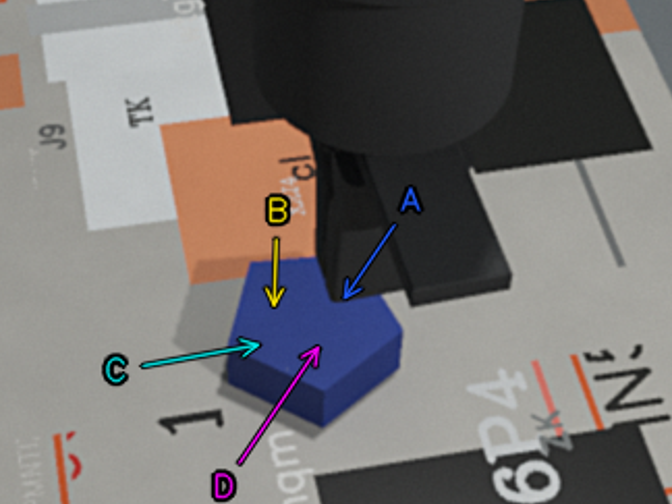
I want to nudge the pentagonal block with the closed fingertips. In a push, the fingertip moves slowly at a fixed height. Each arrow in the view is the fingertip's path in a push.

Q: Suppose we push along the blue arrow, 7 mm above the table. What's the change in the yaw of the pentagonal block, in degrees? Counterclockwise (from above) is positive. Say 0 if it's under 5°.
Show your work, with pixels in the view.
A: The push goes from (394, 224) to (344, 297).
In the view, it goes mostly down.
The center of mass is at (311, 334). Projected to the push's height, it's at (311, 342).
The push's line passes through the center of mass.
Pushing down, through the center of mass, slides it with almost no turn.
Answer: 0
